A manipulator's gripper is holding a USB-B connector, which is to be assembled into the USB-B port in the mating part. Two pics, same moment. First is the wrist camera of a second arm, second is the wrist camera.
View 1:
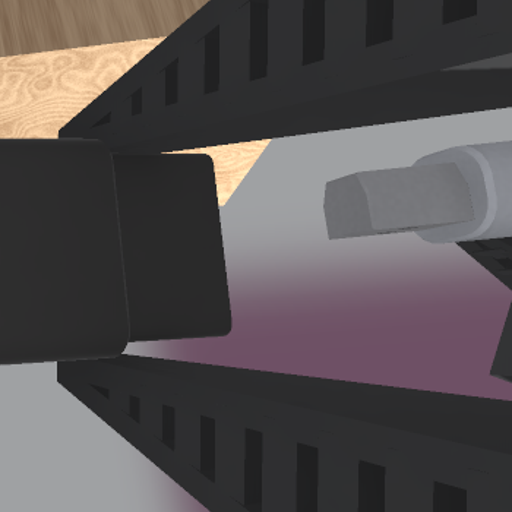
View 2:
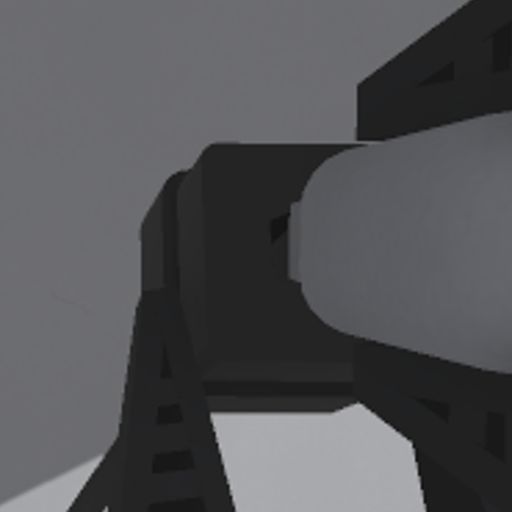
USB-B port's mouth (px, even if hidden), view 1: (156, 255)
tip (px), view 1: (344, 206)
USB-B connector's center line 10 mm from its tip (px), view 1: (426, 198)
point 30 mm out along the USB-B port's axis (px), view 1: (354, 249)
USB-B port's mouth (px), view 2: (312, 251)
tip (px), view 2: (336, 241)
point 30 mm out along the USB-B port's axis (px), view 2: (424, 156)
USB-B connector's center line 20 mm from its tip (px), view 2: (419, 242)
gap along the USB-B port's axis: 23.6 mm
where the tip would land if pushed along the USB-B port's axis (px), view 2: (263, 301)
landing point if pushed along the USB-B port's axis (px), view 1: (180, 208)
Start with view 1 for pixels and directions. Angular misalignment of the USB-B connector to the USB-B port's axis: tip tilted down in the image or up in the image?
down
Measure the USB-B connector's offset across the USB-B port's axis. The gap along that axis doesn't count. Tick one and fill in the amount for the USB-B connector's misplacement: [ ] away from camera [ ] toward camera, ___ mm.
Toward camera, 4.1 mm
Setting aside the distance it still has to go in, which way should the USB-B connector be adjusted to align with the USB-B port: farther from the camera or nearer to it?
Farther
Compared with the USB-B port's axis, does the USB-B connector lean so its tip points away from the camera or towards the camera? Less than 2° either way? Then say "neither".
away
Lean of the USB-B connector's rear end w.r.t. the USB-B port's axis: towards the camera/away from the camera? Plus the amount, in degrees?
13° towards
